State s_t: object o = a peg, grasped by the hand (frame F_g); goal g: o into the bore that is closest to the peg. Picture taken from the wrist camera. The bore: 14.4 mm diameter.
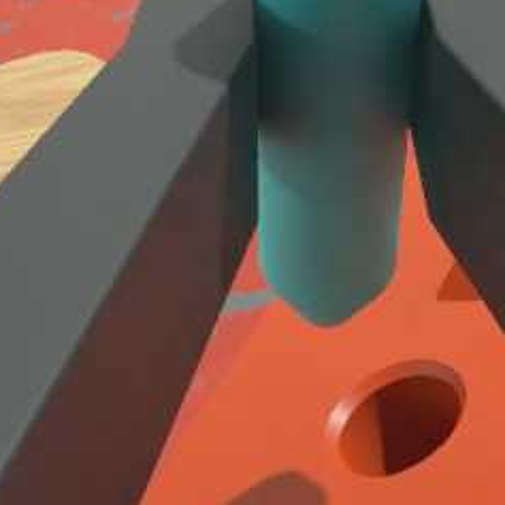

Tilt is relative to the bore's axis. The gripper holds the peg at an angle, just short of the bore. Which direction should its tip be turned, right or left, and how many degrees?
Right, 19 degrees
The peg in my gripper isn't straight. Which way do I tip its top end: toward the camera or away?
Away from the camera.
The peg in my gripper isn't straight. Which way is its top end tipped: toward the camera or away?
Toward the camera.
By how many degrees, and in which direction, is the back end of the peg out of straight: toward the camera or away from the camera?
26°, toward the camera
